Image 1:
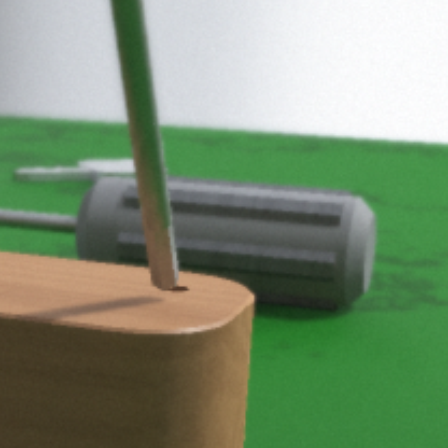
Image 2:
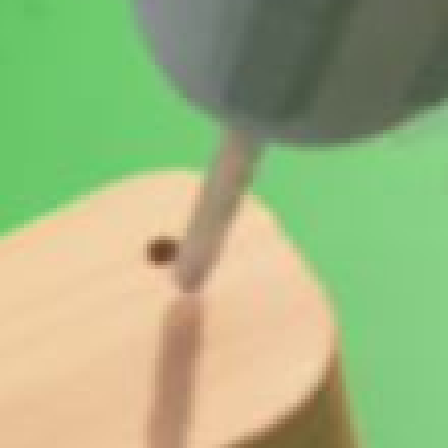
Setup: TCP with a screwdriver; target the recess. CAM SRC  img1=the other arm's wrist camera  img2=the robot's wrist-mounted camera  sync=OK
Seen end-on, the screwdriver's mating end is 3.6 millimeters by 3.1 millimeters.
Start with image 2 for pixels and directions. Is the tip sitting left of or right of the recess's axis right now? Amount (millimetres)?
Right, 1.7 mm
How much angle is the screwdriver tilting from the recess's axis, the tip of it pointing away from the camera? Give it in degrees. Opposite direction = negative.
+30
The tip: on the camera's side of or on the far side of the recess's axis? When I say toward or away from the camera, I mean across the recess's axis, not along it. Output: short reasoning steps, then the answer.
Image 2: tip at (189, 276), recess at (163, 251)
Image 1: tip at (165, 282), recess at (175, 288)
Let g be the gap along the axis, d the offset away from image 2's camera, and s the offset to the right in image 2
s ≈ 1.7 mm
In image 2 it looks -2.8 mm out along the axis: 0.66 g + 0.75 d = -2.8
In image 1 it looks 0.7 mm out along the axis: 0.97 g + 0.2 d - 0.11 s = 0.7
Solving: g = 2.1 mm, d = -5.5 mm
Answer: Camera's side
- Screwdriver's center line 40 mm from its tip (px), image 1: (127, 7)
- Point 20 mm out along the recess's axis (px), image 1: (183, 134)
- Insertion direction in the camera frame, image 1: [-0.03, 0.96, 0.26]
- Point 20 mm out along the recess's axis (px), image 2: (121, 103)
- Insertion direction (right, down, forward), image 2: [0.19, 0.71, 0.68]
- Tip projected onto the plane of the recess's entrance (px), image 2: (193, 291)
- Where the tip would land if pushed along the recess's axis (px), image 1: (164, 298)
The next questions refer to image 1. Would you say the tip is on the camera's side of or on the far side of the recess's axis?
Camera's side
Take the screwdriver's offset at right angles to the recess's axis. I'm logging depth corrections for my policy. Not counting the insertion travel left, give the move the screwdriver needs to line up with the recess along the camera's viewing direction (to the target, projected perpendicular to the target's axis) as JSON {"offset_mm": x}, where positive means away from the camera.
{"offset_mm": 5.7}
